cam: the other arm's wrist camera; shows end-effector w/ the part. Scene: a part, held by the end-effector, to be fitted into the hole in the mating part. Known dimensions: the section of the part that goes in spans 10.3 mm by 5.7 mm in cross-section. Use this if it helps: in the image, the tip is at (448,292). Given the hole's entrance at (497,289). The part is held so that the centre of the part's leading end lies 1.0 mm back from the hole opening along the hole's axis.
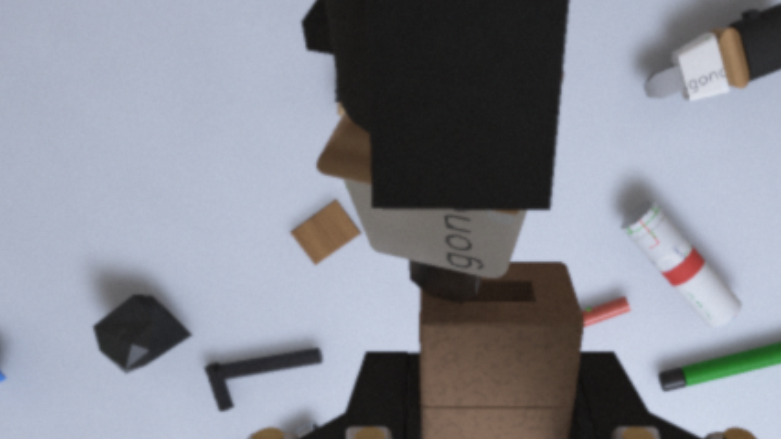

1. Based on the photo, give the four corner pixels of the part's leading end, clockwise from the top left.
(434,282), (467,289), (461,303), (429,296)
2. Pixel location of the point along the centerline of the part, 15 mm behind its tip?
(447,228)
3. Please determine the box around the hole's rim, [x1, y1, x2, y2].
[460, 279, 536, 301]
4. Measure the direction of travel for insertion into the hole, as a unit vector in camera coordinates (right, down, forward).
[0.00, 0.84, 0.54]
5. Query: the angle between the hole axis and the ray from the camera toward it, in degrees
60°
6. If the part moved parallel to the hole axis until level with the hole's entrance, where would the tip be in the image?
(448,298)
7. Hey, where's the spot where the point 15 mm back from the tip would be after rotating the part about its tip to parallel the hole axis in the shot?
(449,204)
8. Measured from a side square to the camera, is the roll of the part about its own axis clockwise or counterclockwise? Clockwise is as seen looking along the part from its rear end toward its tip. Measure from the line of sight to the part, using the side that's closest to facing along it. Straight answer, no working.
Clockwise
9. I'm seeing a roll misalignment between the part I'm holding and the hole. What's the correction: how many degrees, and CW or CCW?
18° CCW
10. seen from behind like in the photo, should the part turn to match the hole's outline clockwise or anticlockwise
anticlockwise
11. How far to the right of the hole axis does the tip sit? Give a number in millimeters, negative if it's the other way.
-8
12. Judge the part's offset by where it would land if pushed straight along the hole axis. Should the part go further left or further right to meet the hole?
right
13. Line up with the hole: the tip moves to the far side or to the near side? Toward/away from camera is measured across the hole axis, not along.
Far side
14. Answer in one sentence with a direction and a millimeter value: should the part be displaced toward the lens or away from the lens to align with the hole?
It should be displaced 3 mm away from the lens.
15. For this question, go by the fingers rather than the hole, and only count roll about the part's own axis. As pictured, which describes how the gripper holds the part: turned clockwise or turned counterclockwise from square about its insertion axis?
It's held turned clockwise from square.
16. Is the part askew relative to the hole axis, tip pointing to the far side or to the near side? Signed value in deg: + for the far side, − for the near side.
23
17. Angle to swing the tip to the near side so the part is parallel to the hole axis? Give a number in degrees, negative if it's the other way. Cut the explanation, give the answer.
23
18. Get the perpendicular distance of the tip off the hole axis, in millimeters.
8 mm
